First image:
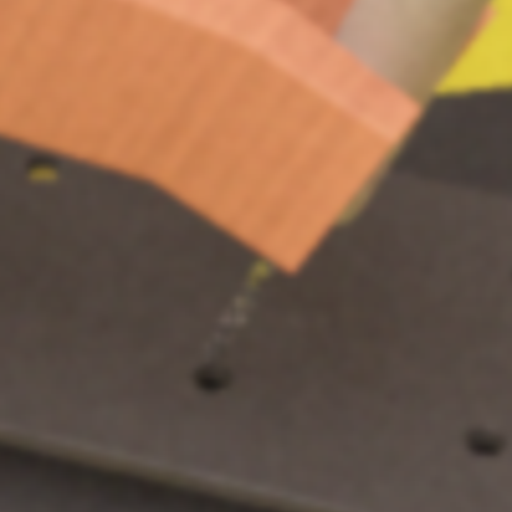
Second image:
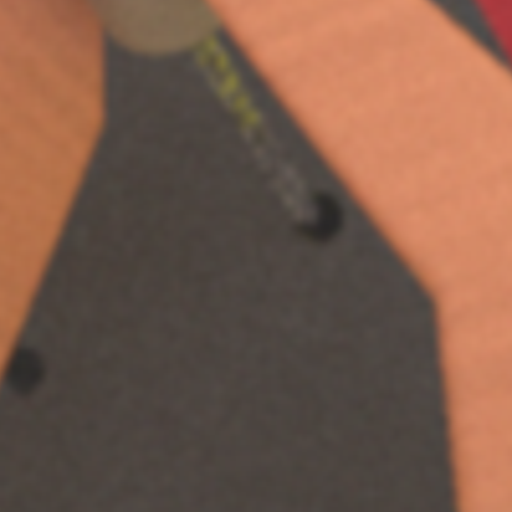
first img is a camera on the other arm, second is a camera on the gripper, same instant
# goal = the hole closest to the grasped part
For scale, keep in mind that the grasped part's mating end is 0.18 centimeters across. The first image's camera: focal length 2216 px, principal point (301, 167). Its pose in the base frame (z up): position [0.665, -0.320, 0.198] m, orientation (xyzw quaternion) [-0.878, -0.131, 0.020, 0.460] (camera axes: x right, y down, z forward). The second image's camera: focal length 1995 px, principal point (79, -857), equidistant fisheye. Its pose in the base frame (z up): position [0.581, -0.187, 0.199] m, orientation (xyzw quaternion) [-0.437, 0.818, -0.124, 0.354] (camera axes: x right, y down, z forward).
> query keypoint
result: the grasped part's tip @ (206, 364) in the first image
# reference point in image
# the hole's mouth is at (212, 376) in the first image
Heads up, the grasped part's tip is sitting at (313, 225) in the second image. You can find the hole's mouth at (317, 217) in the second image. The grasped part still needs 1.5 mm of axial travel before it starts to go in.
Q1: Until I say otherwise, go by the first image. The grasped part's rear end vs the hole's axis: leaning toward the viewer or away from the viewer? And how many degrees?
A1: toward, 19 degrees
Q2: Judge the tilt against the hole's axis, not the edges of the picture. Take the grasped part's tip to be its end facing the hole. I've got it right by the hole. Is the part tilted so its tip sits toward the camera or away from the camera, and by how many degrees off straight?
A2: Tip away from the camera, 19°
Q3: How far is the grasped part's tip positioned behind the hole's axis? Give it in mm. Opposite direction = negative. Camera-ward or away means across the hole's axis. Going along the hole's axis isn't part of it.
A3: 0.4
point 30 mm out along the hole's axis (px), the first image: (229, 162)
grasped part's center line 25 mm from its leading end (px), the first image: (273, 251)
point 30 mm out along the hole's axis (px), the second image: (165, 194)
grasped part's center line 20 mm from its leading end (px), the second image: (246, 116)
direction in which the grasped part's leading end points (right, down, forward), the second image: [0.34, 0.81, 0.47]
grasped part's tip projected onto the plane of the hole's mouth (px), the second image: (319, 226)
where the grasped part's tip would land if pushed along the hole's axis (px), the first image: (206, 374)
